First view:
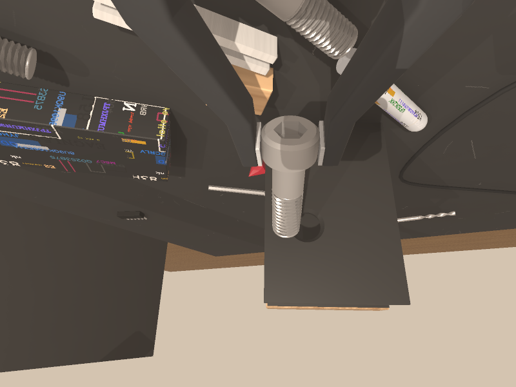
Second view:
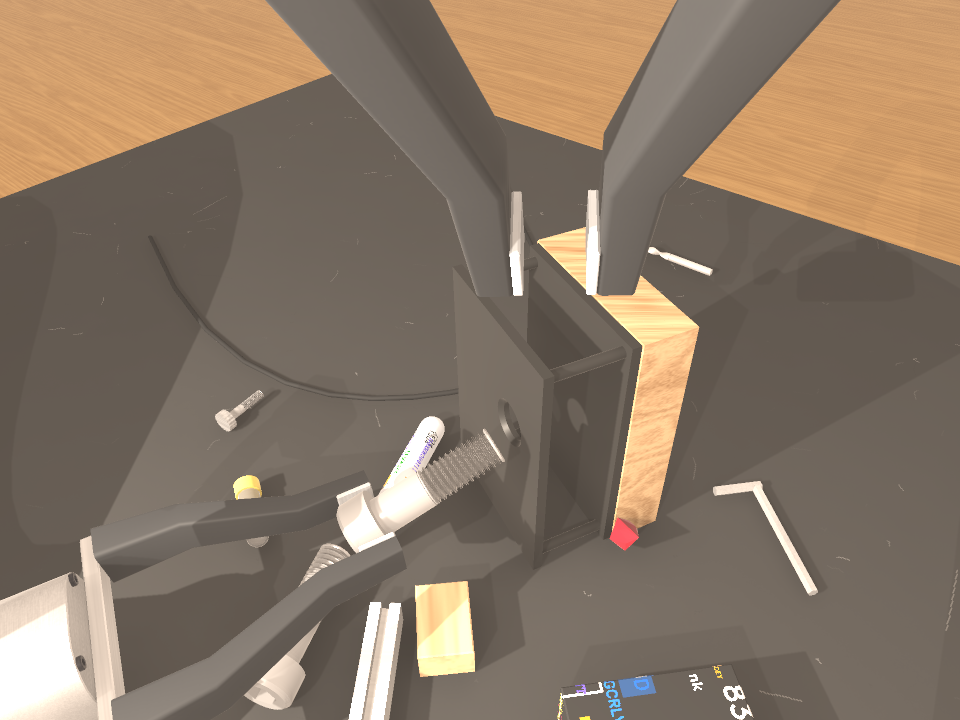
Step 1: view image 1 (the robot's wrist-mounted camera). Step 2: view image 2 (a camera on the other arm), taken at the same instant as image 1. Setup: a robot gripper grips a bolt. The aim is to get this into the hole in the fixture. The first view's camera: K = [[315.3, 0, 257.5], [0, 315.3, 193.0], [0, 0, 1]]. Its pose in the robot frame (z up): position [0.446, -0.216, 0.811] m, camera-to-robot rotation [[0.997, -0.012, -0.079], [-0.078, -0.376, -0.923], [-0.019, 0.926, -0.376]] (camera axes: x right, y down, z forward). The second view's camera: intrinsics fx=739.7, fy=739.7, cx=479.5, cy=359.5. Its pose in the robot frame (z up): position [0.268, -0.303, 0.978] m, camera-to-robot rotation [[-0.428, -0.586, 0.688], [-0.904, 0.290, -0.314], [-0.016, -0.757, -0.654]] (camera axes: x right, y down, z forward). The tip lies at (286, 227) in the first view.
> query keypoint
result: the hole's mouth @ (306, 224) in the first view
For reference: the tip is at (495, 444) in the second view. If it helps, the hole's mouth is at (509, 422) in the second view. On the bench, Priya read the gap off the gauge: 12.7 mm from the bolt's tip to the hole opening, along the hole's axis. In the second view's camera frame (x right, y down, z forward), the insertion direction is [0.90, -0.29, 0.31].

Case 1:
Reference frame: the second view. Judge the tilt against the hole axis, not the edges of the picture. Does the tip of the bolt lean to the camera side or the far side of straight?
It leans to the camera side, by 18°.
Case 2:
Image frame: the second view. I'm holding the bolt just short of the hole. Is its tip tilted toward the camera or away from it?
Toward the camera.
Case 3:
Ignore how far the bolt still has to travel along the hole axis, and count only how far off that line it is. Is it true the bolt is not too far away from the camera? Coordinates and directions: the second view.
Yes
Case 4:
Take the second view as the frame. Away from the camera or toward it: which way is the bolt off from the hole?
toward
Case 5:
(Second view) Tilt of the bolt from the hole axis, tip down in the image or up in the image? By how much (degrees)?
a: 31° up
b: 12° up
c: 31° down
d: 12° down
b
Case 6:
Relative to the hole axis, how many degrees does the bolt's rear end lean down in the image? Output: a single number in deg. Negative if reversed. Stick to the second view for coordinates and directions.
12
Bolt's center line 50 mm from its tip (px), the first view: (289, 160)
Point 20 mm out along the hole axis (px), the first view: (309, 214)
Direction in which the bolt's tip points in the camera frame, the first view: [0.04, 0.69, 0.72]
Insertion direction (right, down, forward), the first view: [0.08, 0.38, 0.92]
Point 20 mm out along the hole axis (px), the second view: (465, 438)
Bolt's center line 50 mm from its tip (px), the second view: (388, 512)
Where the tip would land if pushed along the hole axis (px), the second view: (523, 434)
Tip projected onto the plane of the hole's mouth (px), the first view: (285, 233)
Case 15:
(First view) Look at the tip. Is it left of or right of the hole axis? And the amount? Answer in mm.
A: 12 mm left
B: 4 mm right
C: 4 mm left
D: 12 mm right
A
